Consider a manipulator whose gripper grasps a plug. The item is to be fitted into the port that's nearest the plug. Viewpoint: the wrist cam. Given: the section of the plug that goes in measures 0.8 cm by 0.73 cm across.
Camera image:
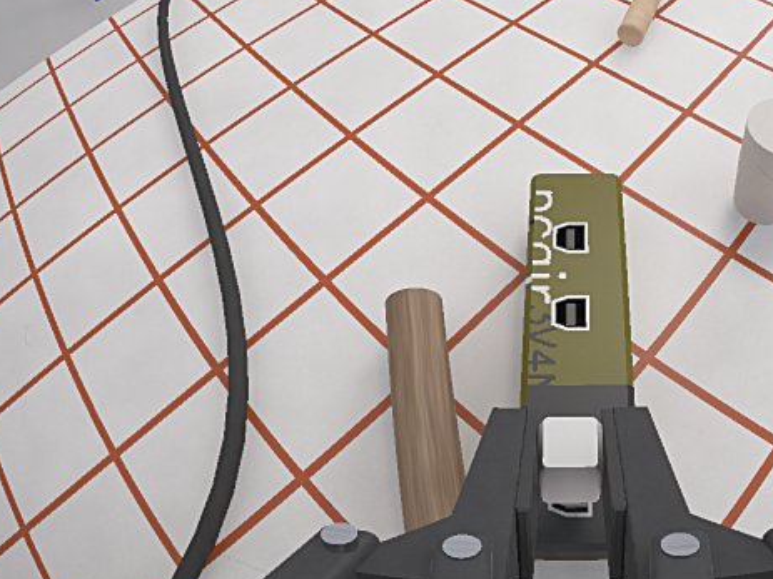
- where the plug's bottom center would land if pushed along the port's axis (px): (570, 494)
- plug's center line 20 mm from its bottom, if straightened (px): (570, 468)
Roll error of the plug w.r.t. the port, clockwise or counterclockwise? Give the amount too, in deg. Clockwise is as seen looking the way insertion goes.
1° counterclockwise
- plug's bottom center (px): (570, 489)
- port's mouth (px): (570, 494)
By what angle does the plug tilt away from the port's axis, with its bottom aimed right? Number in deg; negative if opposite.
0
